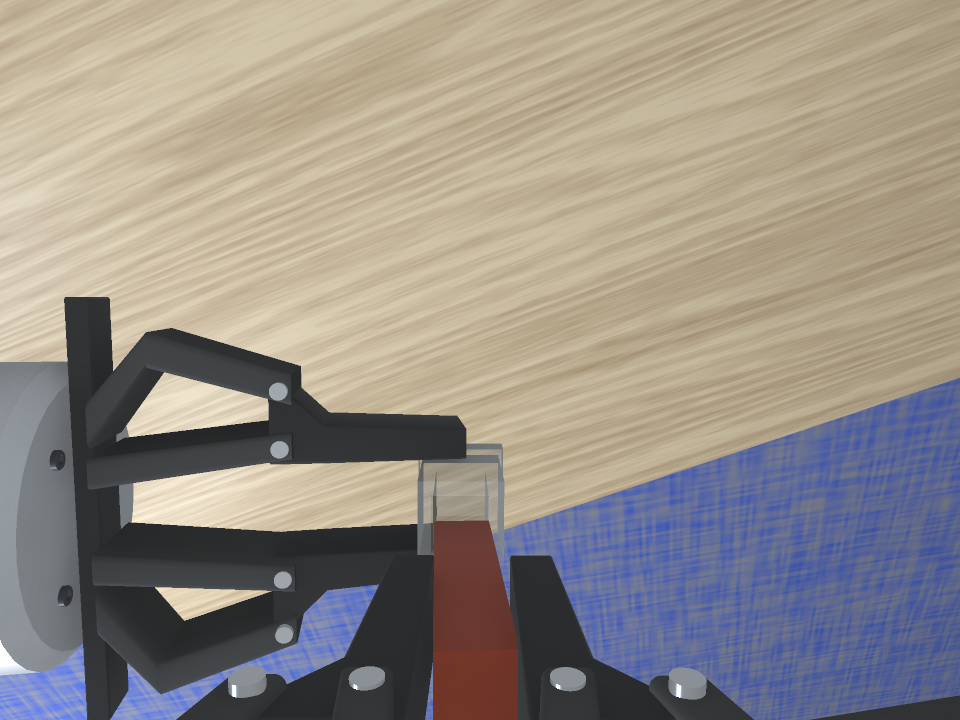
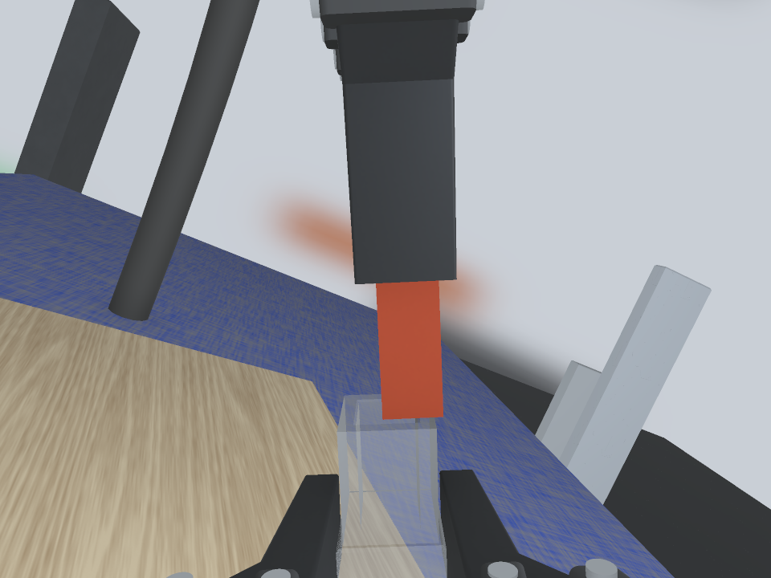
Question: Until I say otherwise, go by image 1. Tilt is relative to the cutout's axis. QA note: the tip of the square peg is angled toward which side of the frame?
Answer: Left

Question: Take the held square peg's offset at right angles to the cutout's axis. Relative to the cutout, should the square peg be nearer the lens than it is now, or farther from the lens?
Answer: Nearer
